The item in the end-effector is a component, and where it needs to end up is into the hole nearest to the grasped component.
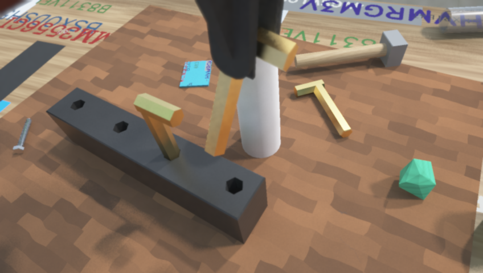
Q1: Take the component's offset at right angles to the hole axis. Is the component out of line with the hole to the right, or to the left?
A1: left

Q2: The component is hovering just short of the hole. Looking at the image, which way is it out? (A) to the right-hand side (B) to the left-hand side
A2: B

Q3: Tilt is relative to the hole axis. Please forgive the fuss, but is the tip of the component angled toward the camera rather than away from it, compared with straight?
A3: Yes

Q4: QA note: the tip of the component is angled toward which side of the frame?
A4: Left

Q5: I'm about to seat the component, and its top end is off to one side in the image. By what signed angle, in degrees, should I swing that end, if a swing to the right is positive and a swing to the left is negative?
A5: -20°

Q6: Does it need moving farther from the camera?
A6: Yes.

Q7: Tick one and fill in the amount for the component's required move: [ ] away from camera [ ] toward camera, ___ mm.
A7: Away from camera, 1.6 mm

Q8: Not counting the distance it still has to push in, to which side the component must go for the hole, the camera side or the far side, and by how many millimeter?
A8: To the far side, 1.6 mm.
